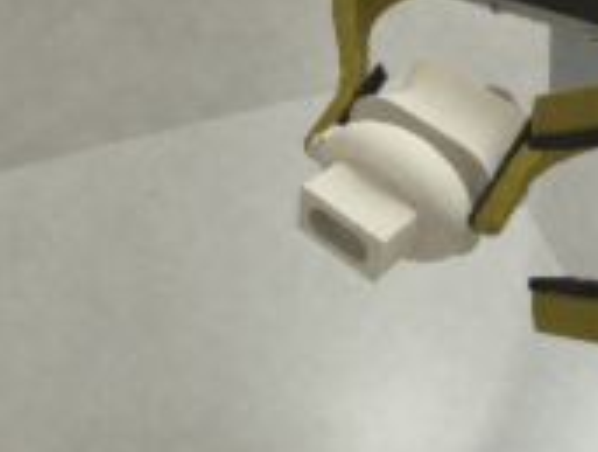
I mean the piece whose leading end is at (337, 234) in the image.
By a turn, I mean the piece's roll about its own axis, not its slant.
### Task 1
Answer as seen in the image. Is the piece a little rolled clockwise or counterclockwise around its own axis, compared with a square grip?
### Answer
clockwise
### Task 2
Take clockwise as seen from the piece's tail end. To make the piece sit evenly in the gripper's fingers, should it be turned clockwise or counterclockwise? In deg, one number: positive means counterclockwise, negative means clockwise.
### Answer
-13
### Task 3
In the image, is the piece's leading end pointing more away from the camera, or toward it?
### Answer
toward
